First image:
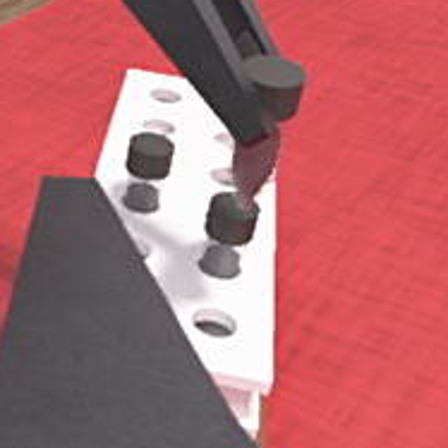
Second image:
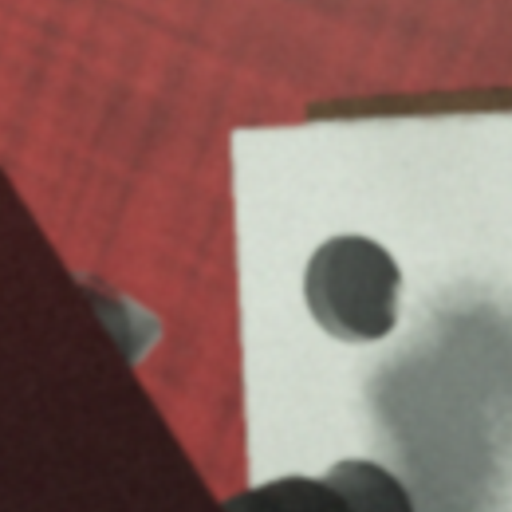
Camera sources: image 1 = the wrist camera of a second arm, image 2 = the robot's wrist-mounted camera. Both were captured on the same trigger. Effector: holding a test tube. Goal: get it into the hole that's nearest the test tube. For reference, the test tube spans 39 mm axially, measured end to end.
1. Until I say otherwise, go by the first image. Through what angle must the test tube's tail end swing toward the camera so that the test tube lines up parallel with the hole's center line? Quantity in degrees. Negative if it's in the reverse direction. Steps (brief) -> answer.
Tip at (243, 205)
30 mm back along its center line: (266, 103)
If it were straight, that would be at (270, 99)
The difference has a component of 4.7 px toward the camera
At about 1.83 px/mm, that's 4.7 / 1.83 = 2.6 mm
Its tail end leans asin(2.6 / 30) = 5° that way, so its tip points away from the camera
Answer: -5
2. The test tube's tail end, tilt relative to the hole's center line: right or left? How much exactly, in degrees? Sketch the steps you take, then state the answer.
Tip at (243, 205)
30 mm back along its center line: (266, 103)
If it were straight, that would be at (270, 99)
The difference has a component of 2.1 px left
At about 4.38 px/mm, that's 2.1 / 4.38 = 0.5 mm
Its tail end leans asin(0.5 / 30) = 1° that way, so its tip points right
Answer: 1 degree left
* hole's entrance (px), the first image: (214, 322)
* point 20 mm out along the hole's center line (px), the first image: (229, 263)
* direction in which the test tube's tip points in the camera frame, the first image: [-0.05, 0.80, 0.60]
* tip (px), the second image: (149, 329)
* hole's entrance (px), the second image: (352, 289)
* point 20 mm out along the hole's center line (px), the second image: (255, 313)
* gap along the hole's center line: 38.7 mm
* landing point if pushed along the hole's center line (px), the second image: (354, 280)
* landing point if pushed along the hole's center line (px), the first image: (213, 324)
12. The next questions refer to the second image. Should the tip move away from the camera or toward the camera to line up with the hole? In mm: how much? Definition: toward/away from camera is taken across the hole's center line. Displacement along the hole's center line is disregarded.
0.5 mm away
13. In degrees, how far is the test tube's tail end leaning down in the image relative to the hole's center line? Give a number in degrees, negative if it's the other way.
-4
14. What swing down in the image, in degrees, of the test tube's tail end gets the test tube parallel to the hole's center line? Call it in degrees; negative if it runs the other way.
+4
